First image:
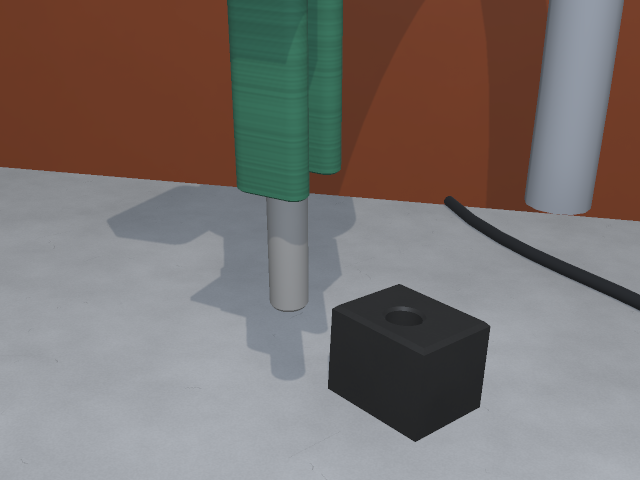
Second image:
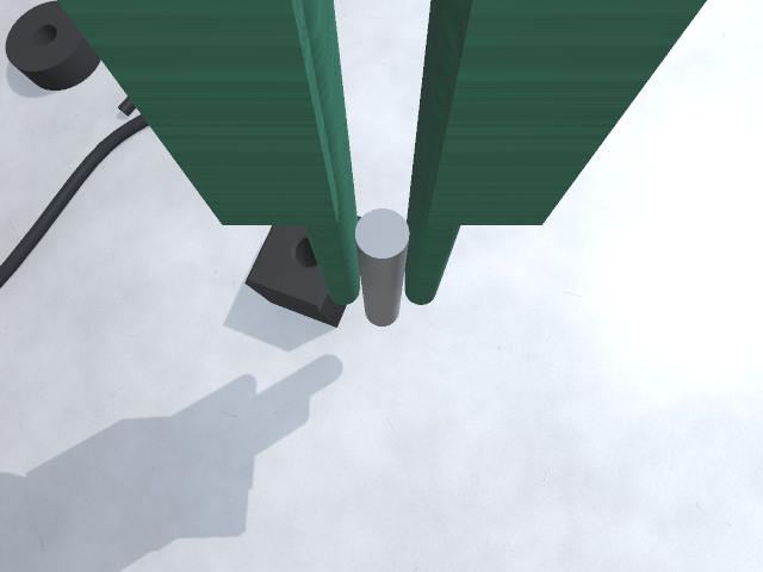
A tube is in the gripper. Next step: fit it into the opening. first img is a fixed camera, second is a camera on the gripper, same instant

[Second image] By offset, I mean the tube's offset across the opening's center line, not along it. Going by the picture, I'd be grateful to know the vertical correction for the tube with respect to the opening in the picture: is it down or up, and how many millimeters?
Up, 29.1 mm
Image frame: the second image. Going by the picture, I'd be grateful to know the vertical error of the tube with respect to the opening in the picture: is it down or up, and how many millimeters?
Down, 29.1 mm
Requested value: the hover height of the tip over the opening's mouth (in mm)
10.8
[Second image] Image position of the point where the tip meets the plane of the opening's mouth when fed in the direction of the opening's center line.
(385, 316)
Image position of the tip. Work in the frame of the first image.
(289, 302)
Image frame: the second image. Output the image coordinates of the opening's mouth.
(309, 250)
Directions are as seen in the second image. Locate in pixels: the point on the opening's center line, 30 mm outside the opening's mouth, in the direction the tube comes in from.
(287, 221)
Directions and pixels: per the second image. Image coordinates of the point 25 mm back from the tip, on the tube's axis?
(382, 291)
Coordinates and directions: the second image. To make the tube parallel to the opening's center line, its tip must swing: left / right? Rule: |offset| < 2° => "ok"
right
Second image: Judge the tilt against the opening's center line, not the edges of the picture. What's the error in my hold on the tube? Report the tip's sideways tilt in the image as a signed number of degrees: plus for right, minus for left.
-7.5°
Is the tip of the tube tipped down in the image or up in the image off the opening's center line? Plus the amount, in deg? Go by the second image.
0.7° down
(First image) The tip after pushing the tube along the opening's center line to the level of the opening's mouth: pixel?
(288, 332)
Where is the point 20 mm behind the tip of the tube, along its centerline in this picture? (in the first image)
(288, 248)
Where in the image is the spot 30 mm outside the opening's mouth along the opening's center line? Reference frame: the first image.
(411, 236)
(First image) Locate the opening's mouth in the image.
(404, 316)
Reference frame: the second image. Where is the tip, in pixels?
(382, 310)
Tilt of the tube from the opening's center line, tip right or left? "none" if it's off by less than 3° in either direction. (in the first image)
none
